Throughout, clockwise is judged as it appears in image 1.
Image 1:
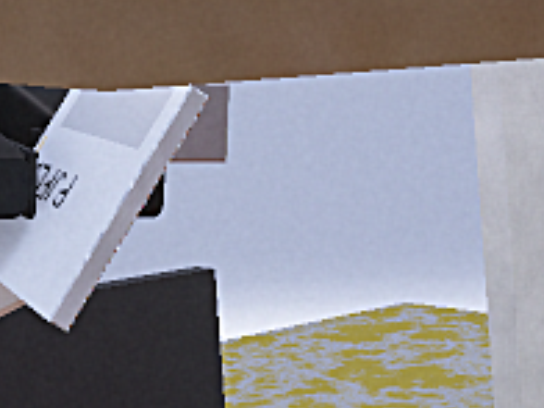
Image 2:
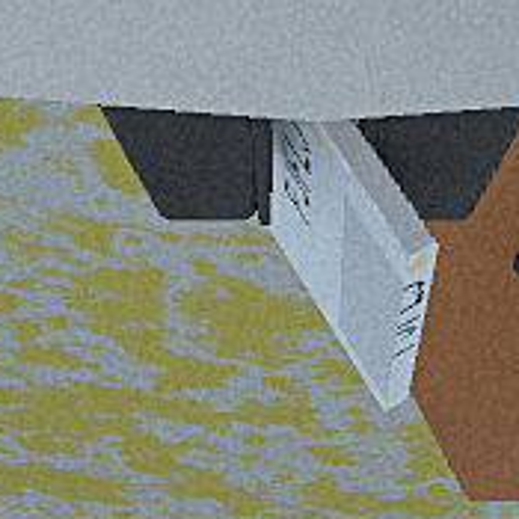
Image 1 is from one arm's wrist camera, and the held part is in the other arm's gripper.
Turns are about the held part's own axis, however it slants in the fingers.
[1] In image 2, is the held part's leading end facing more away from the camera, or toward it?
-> Away
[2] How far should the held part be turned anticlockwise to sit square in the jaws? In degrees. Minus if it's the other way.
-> 31
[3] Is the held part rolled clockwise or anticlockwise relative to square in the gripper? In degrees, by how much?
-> 31 degrees clockwise
